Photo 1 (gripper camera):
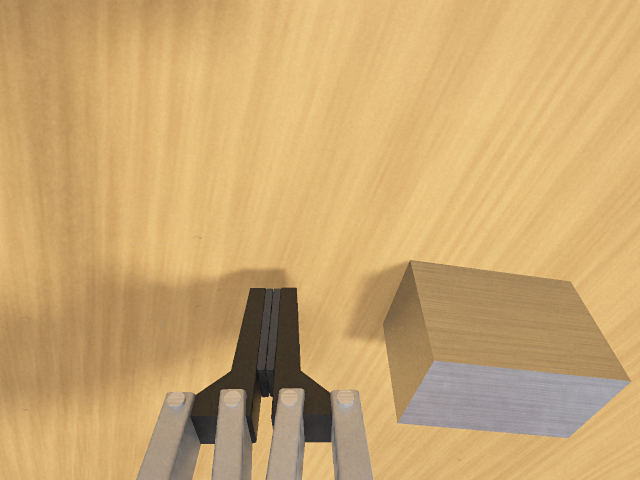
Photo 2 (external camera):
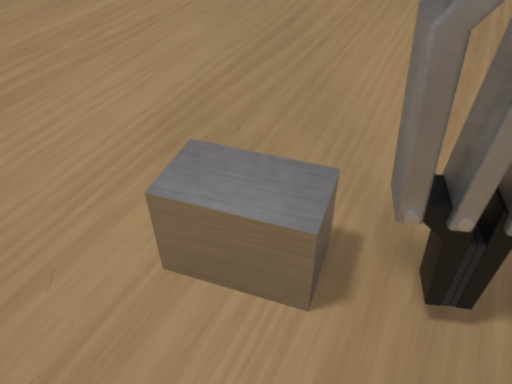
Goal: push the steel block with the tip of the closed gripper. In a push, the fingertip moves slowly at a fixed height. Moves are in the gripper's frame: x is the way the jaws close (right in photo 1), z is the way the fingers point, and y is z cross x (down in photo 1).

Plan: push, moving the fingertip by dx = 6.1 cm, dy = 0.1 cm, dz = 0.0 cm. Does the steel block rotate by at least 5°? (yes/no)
yes
